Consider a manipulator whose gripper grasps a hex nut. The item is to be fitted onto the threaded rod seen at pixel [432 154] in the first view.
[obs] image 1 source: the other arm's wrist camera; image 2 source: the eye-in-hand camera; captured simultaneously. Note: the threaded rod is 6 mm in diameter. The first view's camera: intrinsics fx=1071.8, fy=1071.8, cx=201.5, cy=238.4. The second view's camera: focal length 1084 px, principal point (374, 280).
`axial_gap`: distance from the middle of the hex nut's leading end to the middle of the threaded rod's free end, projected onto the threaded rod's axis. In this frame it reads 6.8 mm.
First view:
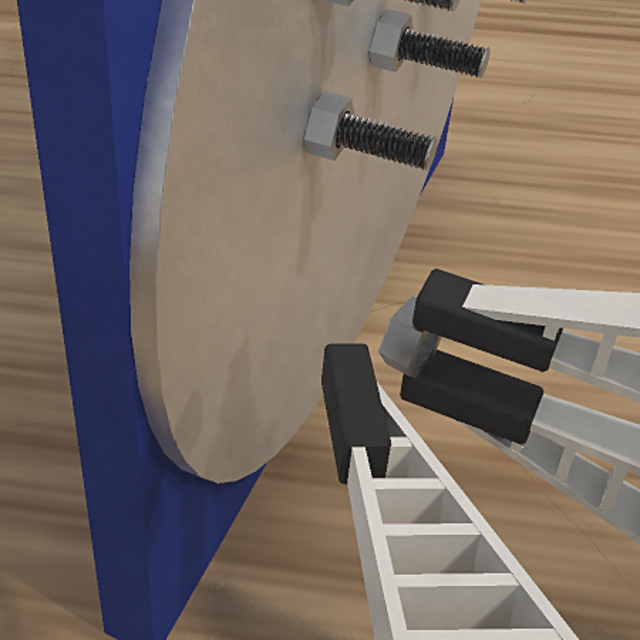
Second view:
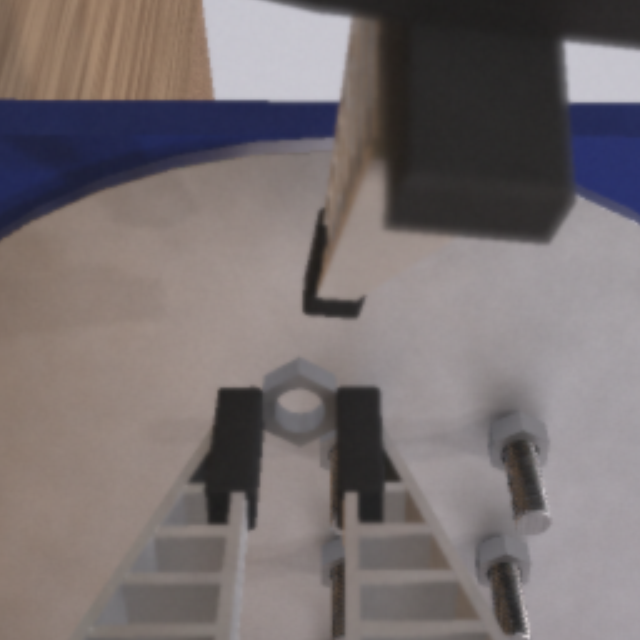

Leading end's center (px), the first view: (397, 329)
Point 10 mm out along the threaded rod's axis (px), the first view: (491, 170)
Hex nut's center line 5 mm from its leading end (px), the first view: (427, 344)
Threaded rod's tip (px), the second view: (348, 525)
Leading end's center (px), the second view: (300, 392)
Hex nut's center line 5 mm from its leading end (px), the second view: (299, 410)
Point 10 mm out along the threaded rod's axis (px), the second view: (349, 575)
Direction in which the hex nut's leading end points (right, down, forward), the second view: [-0.04, -0.40, 0.92]
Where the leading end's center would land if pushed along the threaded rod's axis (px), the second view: (301, 360)
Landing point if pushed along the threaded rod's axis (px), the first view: (353, 314)
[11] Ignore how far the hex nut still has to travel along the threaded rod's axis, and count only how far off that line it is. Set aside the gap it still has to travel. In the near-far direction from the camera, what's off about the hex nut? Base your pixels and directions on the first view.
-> It's too near the camera.
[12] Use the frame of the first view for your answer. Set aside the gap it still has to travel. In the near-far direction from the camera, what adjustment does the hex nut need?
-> Move it farther from the camera.
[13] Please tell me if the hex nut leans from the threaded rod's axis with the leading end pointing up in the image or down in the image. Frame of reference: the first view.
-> Up
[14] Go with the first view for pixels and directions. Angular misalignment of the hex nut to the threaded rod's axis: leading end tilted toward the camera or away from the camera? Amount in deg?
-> Away, 9 deg
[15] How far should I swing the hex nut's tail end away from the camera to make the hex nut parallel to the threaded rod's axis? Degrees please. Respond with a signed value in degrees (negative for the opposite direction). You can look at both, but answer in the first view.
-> 9
